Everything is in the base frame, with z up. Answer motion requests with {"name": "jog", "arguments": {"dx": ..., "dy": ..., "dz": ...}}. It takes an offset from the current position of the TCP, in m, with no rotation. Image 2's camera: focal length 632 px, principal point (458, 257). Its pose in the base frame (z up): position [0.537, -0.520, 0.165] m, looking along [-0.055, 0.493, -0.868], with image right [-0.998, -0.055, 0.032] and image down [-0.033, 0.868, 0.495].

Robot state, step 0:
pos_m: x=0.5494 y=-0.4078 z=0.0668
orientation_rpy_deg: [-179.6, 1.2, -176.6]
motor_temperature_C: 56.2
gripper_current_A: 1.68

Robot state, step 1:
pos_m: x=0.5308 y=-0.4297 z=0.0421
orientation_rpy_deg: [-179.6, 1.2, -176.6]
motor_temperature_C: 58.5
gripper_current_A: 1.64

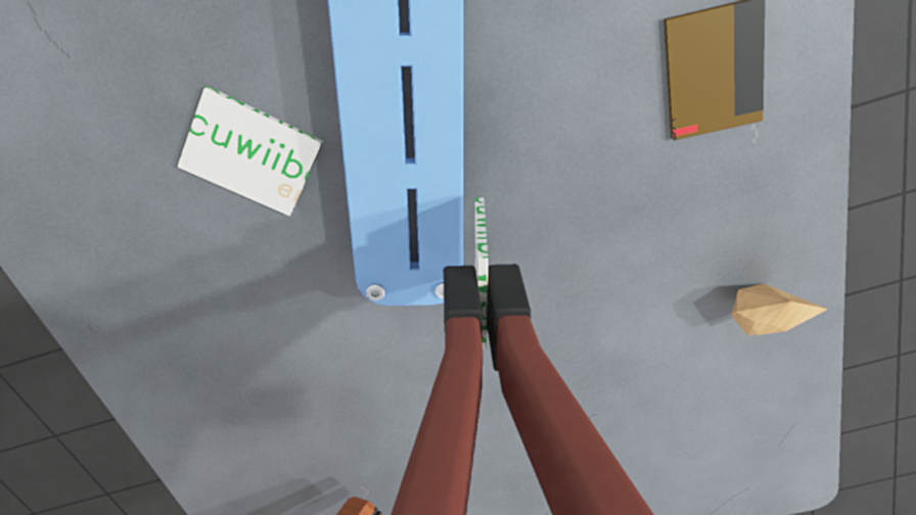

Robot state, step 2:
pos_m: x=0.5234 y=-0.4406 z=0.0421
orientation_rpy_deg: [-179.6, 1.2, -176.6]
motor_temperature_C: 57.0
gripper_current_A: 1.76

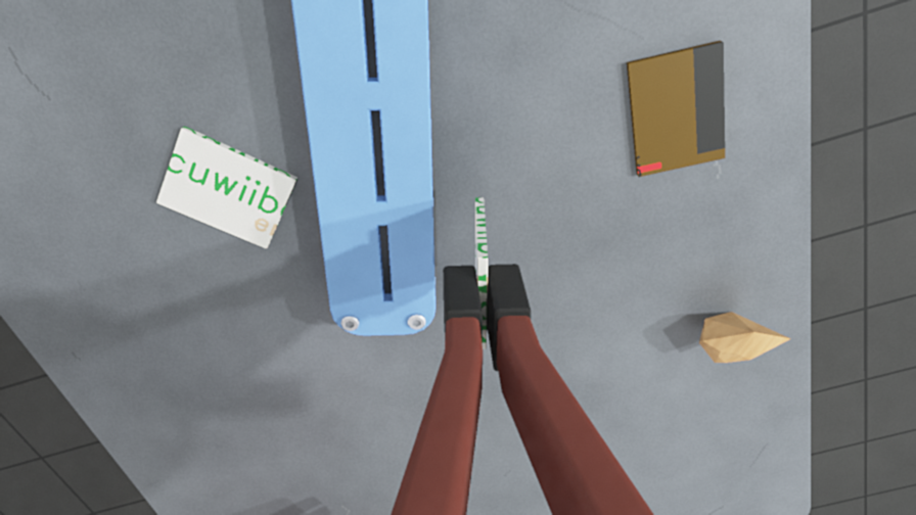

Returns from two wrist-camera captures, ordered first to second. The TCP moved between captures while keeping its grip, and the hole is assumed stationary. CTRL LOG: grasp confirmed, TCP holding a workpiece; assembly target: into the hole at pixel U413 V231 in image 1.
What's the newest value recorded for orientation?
[-179.6, 1.2, -176.6]
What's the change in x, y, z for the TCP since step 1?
x=-0.0074 y=-0.0109 z=0.0000
